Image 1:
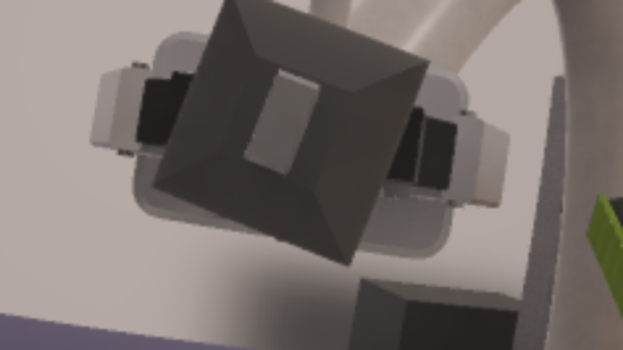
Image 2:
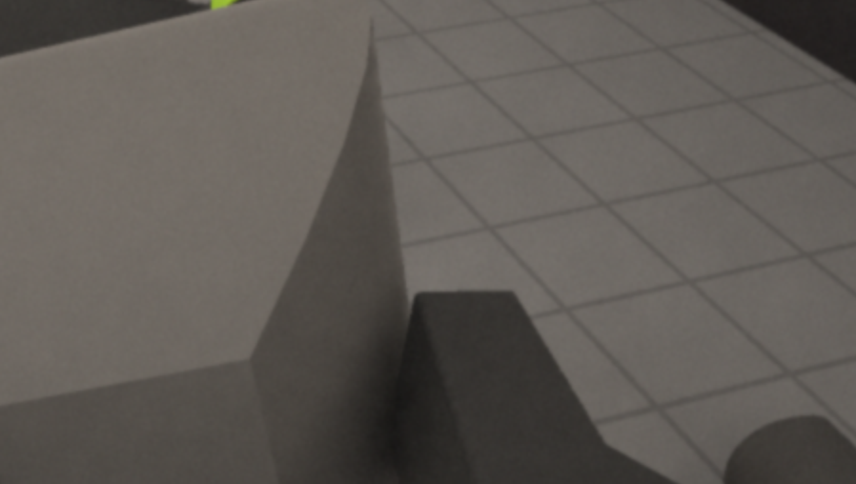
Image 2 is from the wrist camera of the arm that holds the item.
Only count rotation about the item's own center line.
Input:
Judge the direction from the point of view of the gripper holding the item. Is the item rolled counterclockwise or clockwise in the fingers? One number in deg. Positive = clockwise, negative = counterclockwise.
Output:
-13
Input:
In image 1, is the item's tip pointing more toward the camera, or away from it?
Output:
toward
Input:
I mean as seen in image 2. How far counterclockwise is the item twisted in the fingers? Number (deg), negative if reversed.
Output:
13
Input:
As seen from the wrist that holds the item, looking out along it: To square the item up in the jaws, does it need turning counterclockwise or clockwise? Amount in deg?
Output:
13° clockwise
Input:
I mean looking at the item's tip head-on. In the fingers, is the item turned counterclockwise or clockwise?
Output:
clockwise
